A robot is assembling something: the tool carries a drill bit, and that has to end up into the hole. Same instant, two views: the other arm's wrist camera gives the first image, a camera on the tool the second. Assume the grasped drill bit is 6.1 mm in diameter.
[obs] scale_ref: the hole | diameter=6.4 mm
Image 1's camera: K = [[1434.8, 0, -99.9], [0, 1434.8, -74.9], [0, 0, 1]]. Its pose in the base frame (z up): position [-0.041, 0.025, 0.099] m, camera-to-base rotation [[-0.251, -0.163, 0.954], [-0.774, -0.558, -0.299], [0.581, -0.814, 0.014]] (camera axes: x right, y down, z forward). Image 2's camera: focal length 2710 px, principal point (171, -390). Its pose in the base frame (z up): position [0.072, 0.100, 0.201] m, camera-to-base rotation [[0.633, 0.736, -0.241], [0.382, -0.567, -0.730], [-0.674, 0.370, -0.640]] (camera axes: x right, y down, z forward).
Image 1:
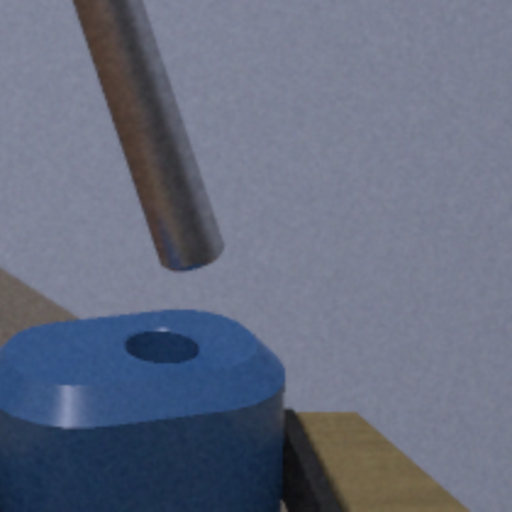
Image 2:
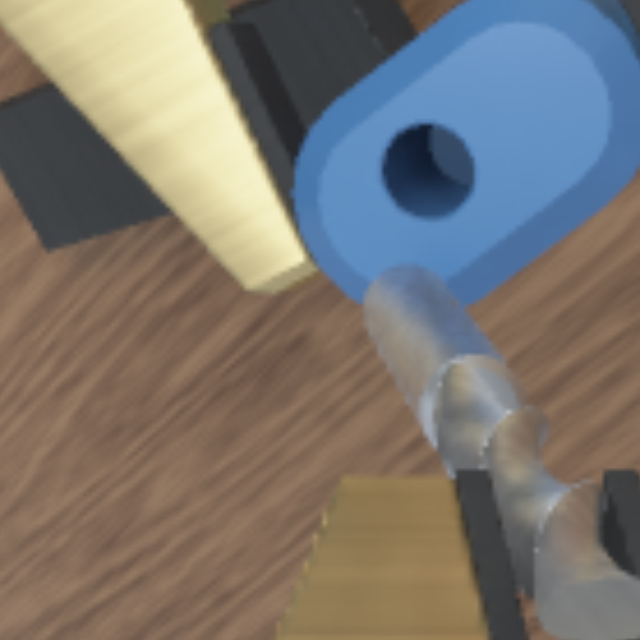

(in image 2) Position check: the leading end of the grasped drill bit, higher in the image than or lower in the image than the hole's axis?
Lower

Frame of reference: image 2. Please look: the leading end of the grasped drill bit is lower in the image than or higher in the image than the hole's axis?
Lower
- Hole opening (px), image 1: (161, 345)
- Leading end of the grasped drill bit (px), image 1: (194, 261)
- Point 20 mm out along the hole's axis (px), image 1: (163, 125)
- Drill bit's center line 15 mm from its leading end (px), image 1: (142, 106)
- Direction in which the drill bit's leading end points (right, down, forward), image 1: [0.32, 0.95, 0.01]
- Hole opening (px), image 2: (427, 172)
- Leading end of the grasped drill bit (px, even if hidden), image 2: (406, 308)
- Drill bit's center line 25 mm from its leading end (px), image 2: (463, 393)
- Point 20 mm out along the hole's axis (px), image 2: (362, 216)
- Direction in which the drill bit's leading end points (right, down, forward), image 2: [-0.04, 0.06, 1.00]
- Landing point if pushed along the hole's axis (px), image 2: (420, 296)
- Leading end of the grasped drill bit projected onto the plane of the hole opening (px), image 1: (194, 307)

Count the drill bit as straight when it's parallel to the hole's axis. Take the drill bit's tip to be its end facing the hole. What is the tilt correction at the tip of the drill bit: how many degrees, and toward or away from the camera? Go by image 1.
6° away from the camera
